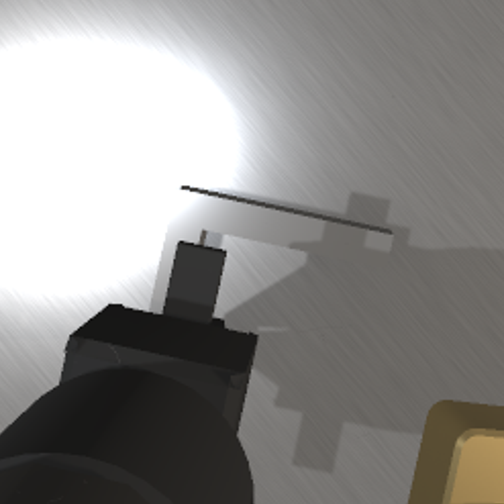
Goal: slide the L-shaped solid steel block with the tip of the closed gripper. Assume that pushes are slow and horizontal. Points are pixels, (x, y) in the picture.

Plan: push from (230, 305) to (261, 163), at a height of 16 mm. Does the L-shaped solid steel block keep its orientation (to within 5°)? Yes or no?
Yes

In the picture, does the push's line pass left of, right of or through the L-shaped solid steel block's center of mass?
Through it

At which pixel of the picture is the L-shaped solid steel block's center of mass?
(242, 247)
